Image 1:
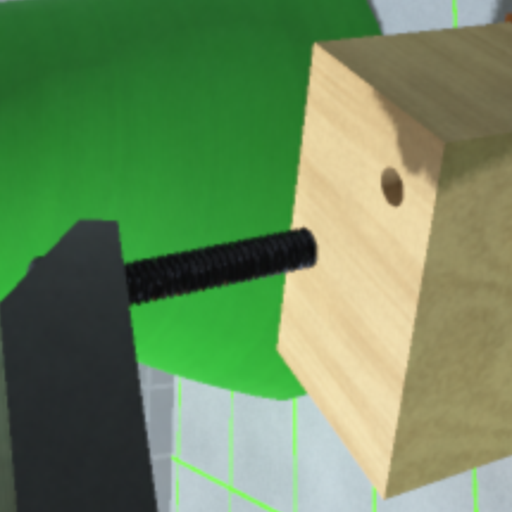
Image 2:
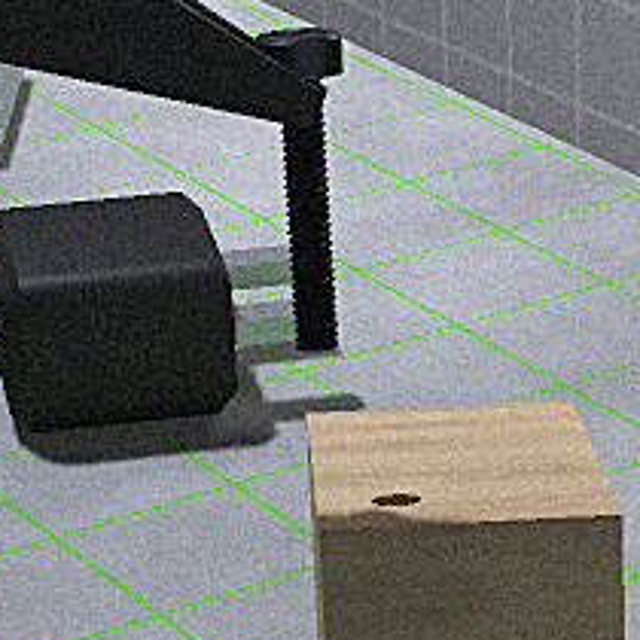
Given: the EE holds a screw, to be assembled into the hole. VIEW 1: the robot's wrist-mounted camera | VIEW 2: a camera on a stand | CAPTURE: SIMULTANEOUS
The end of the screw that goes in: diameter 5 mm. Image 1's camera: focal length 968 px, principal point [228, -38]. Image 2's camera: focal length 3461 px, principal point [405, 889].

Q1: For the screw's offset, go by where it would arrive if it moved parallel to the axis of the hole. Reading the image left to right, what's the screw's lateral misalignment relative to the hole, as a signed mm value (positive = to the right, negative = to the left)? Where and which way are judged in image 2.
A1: -8.0 mm
